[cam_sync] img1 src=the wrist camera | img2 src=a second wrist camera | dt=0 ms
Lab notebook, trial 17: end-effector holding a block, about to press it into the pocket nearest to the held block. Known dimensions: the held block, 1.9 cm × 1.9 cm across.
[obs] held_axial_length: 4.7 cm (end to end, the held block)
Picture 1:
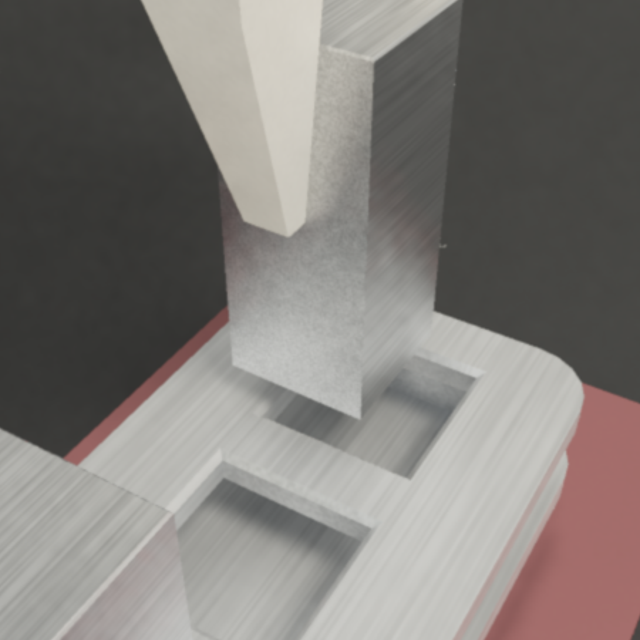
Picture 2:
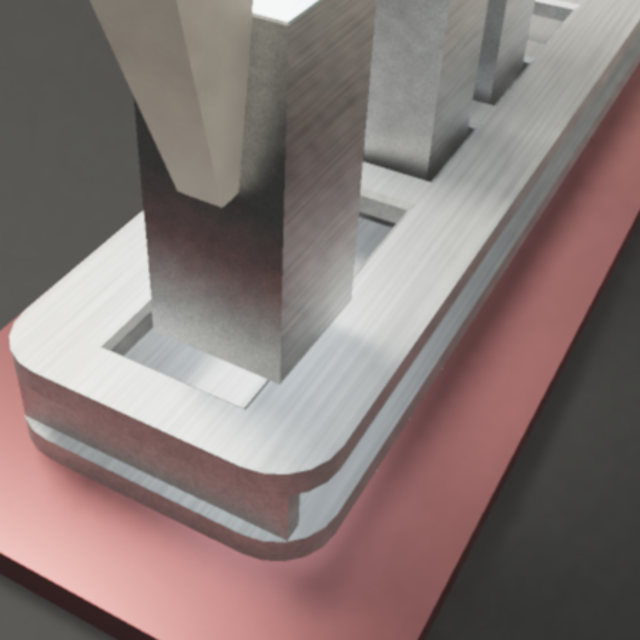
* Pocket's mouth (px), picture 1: (372, 391)
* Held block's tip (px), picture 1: (333, 350)
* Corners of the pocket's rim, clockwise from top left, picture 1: (342, 322), (477, 373), (407, 473), (261, 411)
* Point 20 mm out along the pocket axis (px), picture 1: (377, 270)
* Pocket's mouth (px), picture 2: (217, 327)
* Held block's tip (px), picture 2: (254, 316)
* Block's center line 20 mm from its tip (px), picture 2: (254, 188)
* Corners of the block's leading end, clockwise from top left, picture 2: (153, 332), (232, 256), (351, 301), (279, 386)
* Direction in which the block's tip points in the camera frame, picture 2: [-0.01, 0.76, 0.65]
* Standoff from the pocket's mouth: 5 mm
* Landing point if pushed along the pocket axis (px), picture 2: (254, 342)
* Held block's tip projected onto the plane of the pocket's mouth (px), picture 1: (333, 376)
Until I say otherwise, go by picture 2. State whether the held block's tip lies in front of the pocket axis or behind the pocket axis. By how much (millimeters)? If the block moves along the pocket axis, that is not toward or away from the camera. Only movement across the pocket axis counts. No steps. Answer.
3 mm in front
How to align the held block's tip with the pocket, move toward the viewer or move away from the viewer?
Away
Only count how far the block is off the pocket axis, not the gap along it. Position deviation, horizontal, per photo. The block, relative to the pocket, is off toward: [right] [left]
Right
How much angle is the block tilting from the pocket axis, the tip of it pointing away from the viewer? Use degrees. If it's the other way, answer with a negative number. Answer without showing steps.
0
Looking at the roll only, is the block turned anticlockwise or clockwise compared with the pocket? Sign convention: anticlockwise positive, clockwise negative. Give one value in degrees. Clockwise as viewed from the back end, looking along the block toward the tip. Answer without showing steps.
-1
